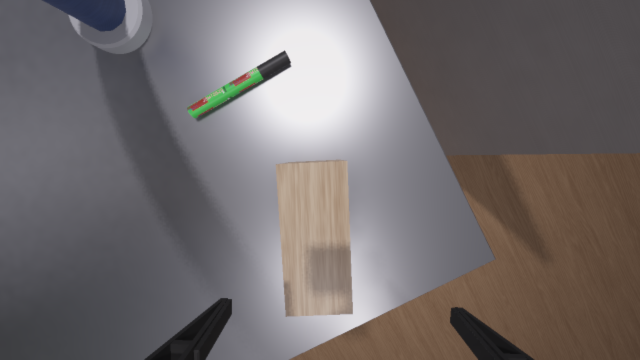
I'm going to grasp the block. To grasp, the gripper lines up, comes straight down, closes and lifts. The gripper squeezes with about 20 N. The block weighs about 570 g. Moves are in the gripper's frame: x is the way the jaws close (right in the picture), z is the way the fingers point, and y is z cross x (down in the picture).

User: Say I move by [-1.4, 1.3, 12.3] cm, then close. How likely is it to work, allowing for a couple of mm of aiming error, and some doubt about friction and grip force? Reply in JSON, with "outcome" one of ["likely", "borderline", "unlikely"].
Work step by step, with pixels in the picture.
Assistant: Open fingertips: [266, 240] and [367, 243]
Their height above the table: 9.6 cm
Way in: clear.
The fingers overlap it by 0.4 cm from their tips.
Width at the pads: 6.5 cm
Once gripped, the pads press on it about 5° from head-on.
Weight: about 570 g
Center of mass: [316, 226], 0.3 cm horizontally from the middle of where it's gripped
The pads can hold that.
Answer: {"outcome": "likely"}
